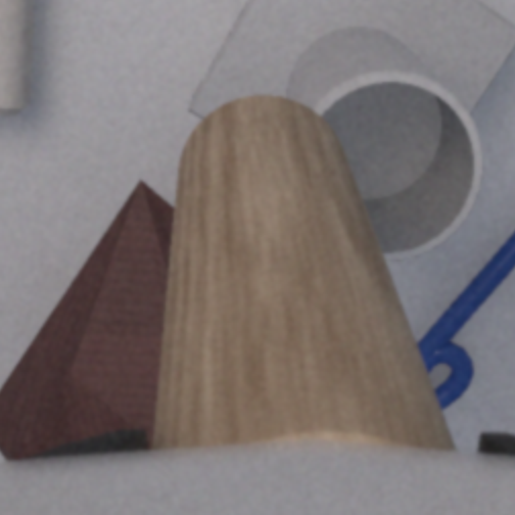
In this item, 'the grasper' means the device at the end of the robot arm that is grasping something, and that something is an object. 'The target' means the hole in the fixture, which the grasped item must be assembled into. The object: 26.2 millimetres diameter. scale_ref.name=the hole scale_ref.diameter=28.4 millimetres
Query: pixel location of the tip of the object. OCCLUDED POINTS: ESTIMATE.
(263, 176)

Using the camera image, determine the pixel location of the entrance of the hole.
(388, 170)

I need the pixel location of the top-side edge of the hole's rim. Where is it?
(390, 81)

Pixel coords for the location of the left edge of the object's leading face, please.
(191, 178)

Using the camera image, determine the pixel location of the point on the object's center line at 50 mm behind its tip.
(281, 310)

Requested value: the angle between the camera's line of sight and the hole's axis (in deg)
14°

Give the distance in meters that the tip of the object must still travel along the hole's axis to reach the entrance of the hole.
Can't tell exactly from nearly end-on: about 0.000 to 0.018 m. A side view would settle it.

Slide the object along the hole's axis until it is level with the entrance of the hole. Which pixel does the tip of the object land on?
(263, 163)

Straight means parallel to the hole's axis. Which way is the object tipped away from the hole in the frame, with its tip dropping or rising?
rising

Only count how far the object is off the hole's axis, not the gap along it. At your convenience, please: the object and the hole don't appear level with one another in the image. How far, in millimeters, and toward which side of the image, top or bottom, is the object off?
Toward the top, 1 mm

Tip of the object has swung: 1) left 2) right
1
